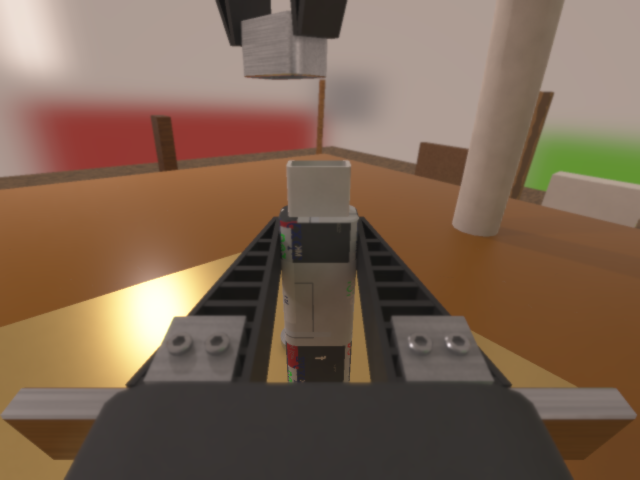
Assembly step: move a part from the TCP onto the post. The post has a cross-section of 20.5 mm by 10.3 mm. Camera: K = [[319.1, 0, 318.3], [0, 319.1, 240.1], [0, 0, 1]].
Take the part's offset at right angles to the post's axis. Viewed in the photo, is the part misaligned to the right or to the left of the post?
Left

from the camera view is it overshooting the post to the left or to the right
to the left

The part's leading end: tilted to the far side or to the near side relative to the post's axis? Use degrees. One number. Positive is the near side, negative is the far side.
2

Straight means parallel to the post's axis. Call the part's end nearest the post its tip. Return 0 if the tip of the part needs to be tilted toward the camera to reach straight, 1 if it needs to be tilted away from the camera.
1

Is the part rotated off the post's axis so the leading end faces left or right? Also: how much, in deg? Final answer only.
Left, 1 deg

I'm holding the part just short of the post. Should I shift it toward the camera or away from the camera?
I should shift it toward the camera.

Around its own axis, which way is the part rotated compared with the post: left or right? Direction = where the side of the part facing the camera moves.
Left

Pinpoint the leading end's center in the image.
(284, 77)

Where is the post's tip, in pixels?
(318, 163)

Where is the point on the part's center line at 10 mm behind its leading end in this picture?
(283, 39)

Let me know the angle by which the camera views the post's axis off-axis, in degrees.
78 deg

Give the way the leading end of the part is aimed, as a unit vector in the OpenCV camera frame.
[-0.02, 0.92, 0.40]

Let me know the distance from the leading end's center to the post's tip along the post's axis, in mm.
25.0 mm

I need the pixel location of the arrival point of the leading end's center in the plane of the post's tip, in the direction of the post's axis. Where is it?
(287, 160)

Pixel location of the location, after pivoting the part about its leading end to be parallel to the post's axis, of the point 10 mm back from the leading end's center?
(282, 39)
